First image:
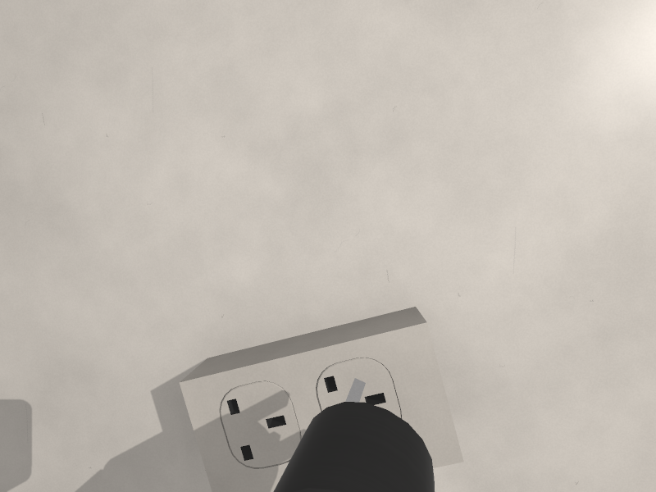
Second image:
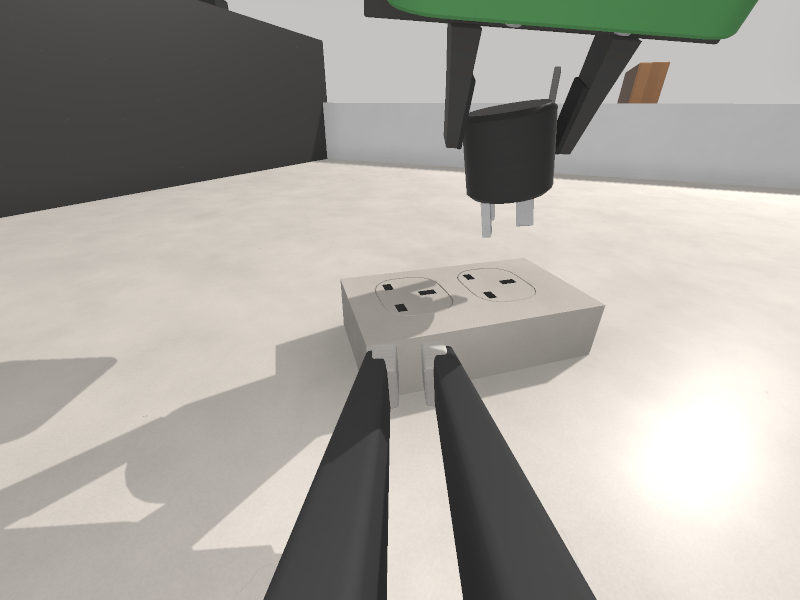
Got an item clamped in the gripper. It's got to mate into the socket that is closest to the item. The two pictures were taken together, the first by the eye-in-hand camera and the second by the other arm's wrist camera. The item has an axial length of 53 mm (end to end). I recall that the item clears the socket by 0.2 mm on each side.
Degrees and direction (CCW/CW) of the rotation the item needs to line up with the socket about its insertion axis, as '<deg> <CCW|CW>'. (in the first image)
35 CCW

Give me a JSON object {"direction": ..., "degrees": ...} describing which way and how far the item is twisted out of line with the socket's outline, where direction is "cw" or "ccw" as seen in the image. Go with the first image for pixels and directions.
{"direction": "cw", "degrees": 35}

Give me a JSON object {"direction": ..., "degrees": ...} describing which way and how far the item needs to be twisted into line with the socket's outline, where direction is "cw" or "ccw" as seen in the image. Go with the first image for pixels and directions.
{"direction": "ccw", "degrees": 35}

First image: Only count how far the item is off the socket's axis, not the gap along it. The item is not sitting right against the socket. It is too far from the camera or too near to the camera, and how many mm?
Too near to the camera, by 7 mm.

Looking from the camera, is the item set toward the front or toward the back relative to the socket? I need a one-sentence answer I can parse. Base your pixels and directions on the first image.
It is set toward the front.

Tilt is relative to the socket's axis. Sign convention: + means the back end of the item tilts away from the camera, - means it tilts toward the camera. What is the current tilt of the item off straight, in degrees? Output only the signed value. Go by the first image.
+3

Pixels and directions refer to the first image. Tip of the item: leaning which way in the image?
Right

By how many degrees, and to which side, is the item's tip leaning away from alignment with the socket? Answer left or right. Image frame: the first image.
11 degrees, right

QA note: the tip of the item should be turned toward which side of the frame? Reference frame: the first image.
Left

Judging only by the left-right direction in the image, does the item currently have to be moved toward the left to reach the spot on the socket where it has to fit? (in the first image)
Yes
